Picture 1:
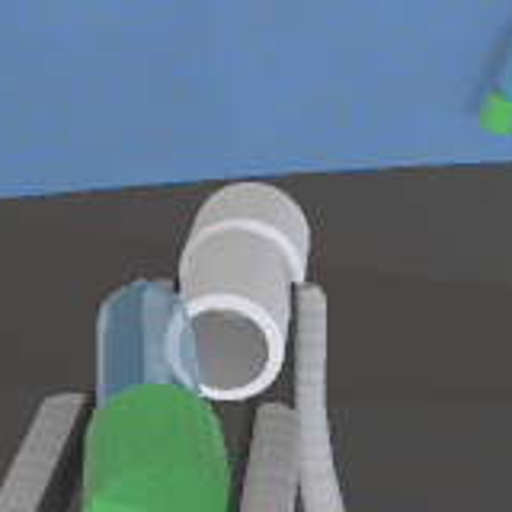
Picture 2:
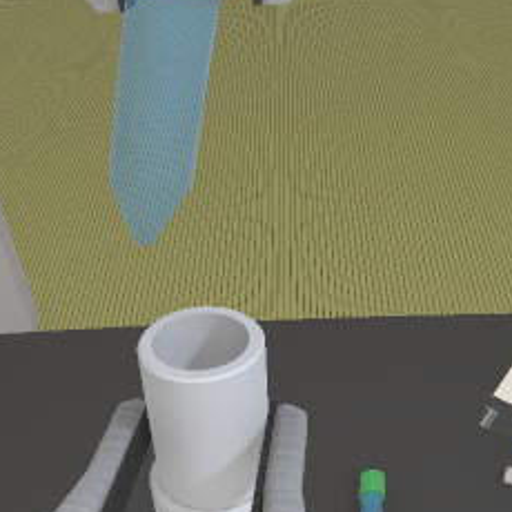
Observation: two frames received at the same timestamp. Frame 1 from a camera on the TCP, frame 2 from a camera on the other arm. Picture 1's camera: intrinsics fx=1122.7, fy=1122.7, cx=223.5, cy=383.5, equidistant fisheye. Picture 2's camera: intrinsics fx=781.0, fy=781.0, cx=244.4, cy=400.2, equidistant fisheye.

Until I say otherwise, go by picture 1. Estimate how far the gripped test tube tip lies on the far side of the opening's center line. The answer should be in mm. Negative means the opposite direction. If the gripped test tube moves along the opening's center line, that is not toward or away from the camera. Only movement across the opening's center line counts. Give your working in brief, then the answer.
Picture 1: tip at (141, 290), opening at (223, 349)
Picture 2: tip at (144, 241), opening at (200, 340)
Let g be the gap along the axis, d the offset away from picture 1's camera, and s the offset to the right in picture 1
s ≈ -12.6 mm
In picture 1 it looks -4.8 mm out along the axis: 0.48 g + 0.87 d + 0.07 s = -4.8
In picture 2 it looks 14.4 mm out along the axis: 0.81 g - 0.5 d - 0.3 s = 14.4
Solving: g = 7.7 mm, d = -8.8 mm
Answer: -8.8
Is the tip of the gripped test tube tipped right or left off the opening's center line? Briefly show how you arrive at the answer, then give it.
Tip at (141, 290)
30 mm back along its center line: (150, 412)
If it were straight, that would be at (89, 413)
The difference has a component of 58.3 px right
At about 9.74 px/mm, that's 58.3 / 9.74 = 6.0 mm
Its back end leans asin(6.0 / 30) = 12° that way, so its tip points left
Answer: left
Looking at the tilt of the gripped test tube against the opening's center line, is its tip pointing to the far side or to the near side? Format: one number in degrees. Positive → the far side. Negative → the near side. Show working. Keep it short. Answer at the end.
Tip at (141, 290)
30 mm back along its center line: (150, 412)
If it were straight, that would be at (89, 413)
The difference has a component of 17.0 px to the near side
At about 8.14 px/mm, that's 17.0 / 8.14 = 2.1 mm
Its back end leans asin(2.1 / 30) = 4° that way, so its tip points to the far side
Answer: +4
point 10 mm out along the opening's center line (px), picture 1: (214, 386)
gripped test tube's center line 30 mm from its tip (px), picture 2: (168, 29)
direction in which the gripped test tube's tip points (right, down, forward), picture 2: [-0.16, 0.74, 0.65]
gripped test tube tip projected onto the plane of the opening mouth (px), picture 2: (150, 288)
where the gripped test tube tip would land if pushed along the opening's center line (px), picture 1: (152, 265)
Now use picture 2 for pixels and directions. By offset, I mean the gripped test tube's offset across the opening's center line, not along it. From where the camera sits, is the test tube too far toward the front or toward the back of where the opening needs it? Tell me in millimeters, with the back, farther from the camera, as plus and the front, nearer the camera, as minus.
+14.2 mm
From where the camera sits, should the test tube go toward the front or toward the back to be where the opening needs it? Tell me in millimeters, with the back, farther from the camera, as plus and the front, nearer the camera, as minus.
-14.2 mm
